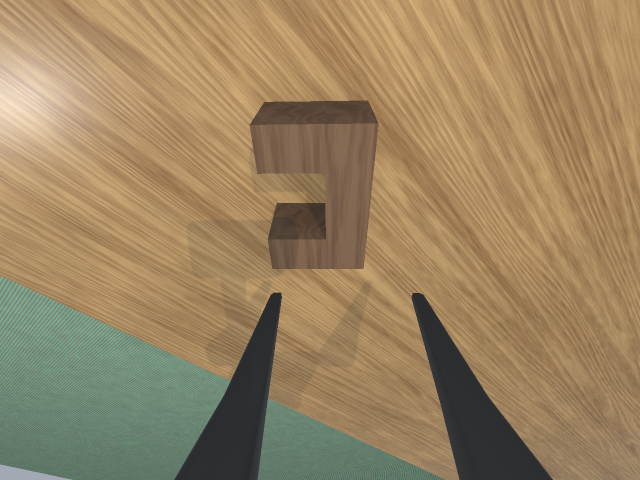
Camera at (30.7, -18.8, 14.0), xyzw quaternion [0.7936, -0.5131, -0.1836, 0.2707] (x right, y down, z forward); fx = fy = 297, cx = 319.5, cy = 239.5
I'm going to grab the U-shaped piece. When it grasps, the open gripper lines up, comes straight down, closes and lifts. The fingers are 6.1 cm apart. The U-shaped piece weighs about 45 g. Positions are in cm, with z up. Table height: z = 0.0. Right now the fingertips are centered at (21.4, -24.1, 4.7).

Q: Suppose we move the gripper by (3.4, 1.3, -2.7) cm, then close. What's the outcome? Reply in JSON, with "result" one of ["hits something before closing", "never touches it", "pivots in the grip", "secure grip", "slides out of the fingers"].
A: {"result": "secure grip"}

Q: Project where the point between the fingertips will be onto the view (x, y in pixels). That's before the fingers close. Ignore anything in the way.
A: (352, 199)
